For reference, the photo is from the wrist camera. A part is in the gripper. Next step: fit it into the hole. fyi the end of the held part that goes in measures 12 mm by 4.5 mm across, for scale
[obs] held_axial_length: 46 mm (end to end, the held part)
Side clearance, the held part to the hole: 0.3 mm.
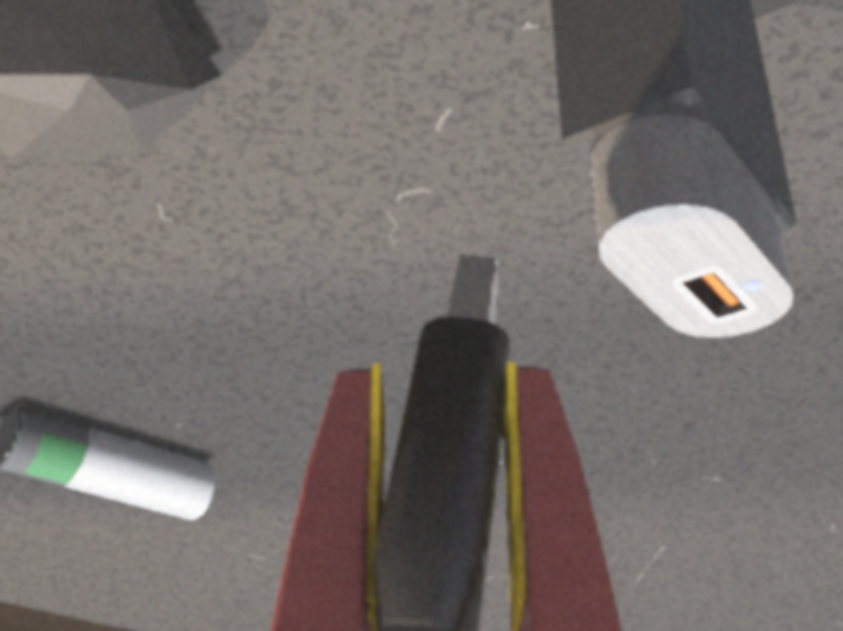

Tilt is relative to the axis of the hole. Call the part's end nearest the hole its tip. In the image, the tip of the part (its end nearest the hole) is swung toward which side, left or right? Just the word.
right
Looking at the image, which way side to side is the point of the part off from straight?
Right
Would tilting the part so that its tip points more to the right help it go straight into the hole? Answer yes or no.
no
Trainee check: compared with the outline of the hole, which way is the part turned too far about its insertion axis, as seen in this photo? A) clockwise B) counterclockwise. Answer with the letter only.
A
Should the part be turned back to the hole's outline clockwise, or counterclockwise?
counterclockwise
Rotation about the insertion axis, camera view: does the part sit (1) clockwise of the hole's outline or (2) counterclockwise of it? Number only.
1
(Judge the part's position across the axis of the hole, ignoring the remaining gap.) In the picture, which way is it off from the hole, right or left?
left
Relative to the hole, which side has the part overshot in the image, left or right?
Left
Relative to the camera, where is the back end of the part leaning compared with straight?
Toward the camera
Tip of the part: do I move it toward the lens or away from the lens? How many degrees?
Toward the lens, 17°
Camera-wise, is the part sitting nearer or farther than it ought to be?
nearer
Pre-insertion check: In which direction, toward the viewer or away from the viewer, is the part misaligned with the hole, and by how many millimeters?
Toward the viewer, 27.9 mm
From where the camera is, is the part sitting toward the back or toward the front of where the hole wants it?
front
